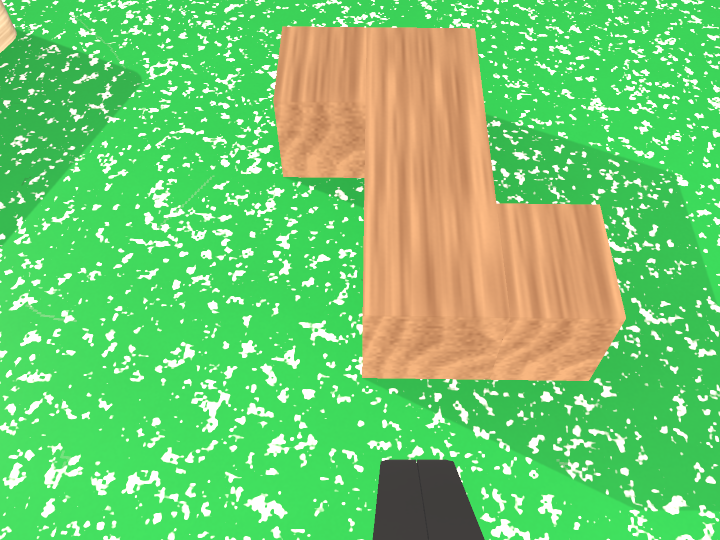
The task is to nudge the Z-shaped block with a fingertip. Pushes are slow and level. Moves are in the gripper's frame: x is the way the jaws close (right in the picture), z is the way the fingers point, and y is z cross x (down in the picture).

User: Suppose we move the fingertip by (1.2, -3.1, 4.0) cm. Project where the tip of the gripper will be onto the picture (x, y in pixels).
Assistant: (462, 239)

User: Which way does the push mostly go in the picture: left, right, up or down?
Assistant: up

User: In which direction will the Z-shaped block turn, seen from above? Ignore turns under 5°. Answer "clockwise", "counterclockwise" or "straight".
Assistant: counterclockwise

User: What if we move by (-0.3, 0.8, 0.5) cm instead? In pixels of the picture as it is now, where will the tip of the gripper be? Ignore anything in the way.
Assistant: (395, 491)

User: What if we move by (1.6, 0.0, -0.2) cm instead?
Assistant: (511, 476)
